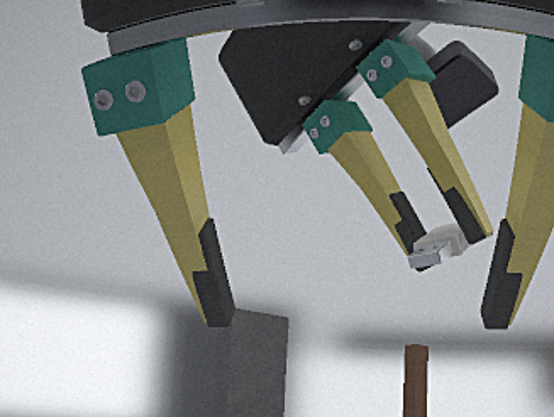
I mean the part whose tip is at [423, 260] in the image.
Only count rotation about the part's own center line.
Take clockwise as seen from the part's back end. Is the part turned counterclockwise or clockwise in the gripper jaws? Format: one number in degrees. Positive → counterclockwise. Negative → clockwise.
17

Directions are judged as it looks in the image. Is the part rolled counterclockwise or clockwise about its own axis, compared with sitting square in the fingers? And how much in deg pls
17° clockwise
